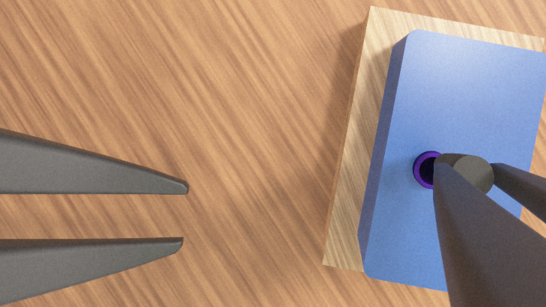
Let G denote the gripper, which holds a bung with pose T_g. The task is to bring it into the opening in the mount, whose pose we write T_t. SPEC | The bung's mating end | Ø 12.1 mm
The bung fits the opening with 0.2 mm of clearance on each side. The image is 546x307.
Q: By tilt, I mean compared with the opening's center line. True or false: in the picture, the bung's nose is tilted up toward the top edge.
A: False
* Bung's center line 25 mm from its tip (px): [472, 176]
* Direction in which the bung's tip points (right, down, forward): [0.07, 0.10, 0.99]

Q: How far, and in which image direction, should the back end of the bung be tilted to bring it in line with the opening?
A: 4.3° to the right

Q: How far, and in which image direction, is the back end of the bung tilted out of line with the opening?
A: 4.3° to the left
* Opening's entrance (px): [433, 170]
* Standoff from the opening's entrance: 12.5 mm
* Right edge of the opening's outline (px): [447, 170]

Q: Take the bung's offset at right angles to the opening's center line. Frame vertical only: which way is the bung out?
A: Toward the top

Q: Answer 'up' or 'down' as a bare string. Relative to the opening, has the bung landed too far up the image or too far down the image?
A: up
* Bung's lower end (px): [446, 166]
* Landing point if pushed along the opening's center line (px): [435, 159]
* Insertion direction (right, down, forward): [0.00, -0.02, 1.00]
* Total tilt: 8.4°
